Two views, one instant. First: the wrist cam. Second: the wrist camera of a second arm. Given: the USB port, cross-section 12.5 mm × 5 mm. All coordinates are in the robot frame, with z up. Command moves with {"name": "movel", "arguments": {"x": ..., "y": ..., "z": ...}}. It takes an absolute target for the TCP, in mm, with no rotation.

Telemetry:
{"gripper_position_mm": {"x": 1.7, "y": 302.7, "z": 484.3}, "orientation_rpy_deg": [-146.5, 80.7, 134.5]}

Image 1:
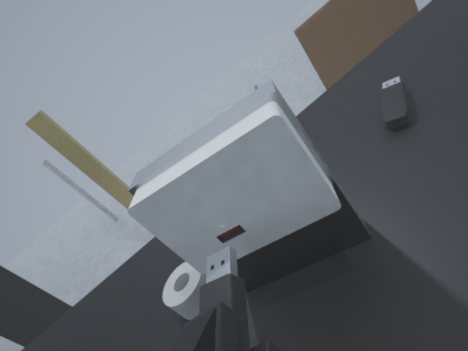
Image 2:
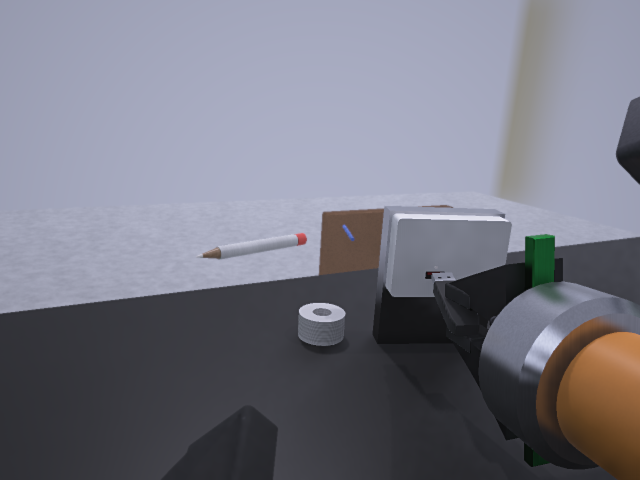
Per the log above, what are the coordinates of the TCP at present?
{"x": 1.7, "y": 302.7, "z": 484.3}

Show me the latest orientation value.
[-146.5, 80.7, 134.5]
